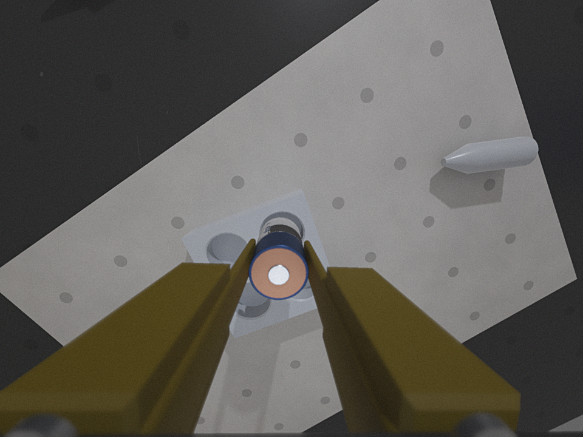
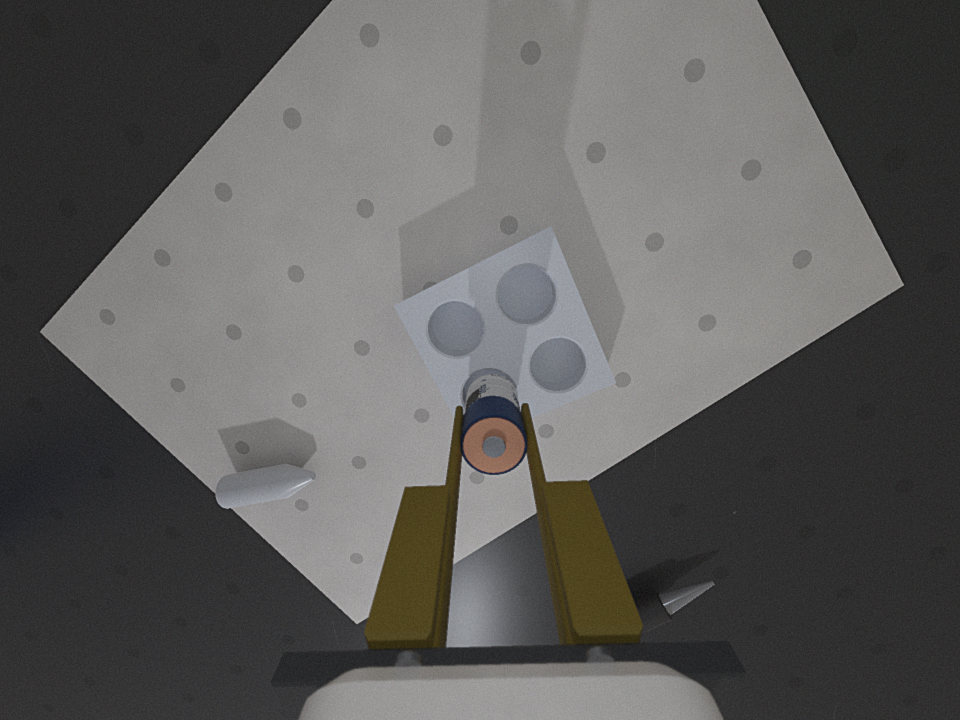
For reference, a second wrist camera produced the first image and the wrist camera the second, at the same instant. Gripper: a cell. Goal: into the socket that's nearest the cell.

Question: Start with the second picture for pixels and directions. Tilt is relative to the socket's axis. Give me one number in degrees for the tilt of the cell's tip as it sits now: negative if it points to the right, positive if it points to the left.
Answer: +2°
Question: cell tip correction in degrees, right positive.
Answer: 2
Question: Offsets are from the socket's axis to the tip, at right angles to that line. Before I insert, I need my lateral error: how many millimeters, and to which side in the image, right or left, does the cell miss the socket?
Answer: 1.5 mm, right
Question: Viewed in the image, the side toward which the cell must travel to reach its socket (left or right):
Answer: Left
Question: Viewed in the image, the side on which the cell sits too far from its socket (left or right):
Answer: Right
